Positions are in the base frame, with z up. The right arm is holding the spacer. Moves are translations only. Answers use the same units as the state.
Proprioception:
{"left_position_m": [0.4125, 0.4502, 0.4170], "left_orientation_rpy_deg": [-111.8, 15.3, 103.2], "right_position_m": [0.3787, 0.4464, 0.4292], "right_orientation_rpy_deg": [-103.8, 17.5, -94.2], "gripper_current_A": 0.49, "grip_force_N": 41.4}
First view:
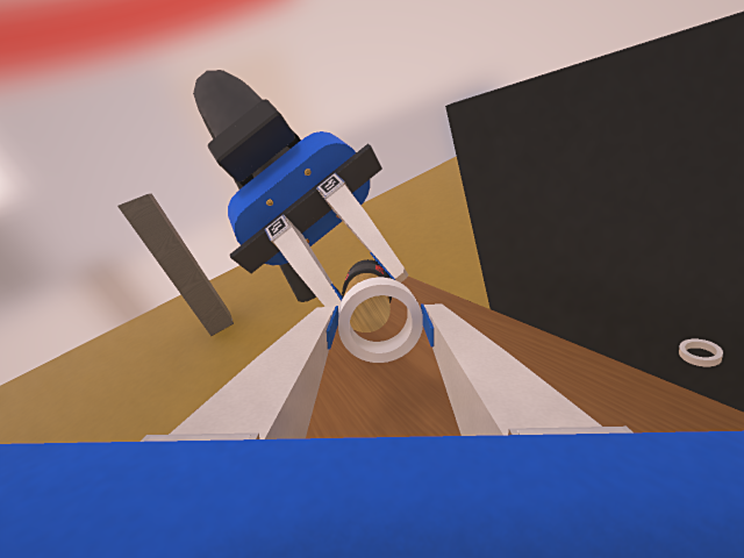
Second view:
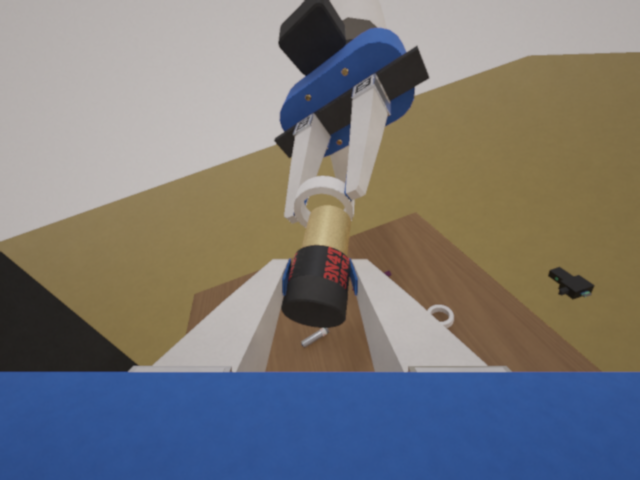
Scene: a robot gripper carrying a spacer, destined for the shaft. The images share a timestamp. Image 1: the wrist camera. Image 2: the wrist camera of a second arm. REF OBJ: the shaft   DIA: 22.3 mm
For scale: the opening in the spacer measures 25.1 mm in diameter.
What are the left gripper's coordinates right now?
[0.4125, 0.4502, 0.4170]
